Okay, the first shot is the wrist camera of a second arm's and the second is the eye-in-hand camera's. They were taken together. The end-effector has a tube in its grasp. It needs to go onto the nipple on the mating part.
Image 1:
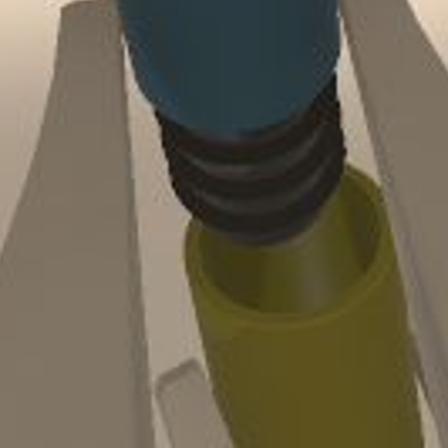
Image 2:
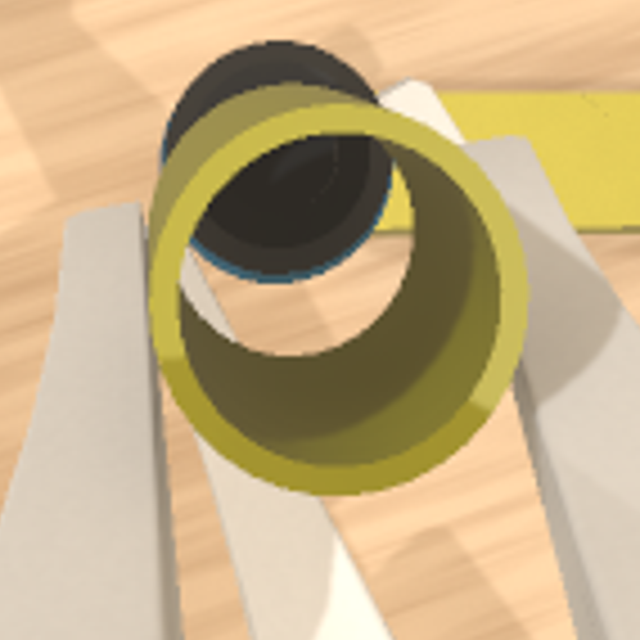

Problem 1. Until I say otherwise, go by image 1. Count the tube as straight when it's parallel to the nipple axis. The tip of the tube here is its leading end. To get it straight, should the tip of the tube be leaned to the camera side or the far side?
Lean it 6° to the camera side.
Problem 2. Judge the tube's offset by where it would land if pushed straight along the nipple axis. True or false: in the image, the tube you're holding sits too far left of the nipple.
False
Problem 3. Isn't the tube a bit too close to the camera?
Yes
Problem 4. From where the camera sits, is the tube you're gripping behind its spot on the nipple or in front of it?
In front
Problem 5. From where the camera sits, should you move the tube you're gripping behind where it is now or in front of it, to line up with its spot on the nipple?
Behind
